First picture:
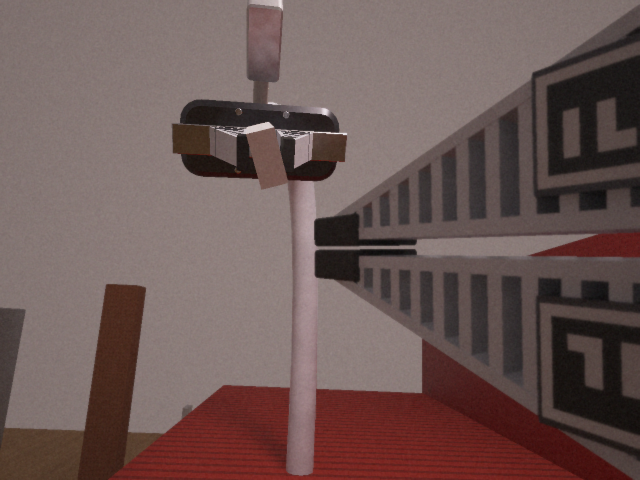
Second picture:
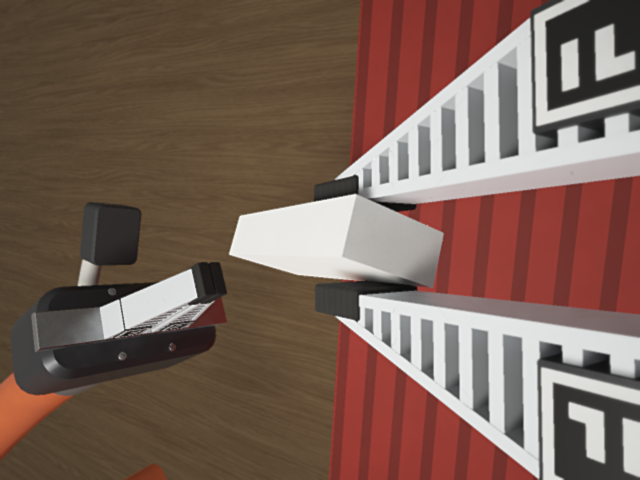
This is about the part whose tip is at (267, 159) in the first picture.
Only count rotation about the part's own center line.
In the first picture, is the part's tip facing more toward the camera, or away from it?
toward

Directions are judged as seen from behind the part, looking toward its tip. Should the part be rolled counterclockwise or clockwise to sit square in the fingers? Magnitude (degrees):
17° counterclockwise

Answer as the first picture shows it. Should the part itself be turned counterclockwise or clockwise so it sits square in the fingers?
clockwise
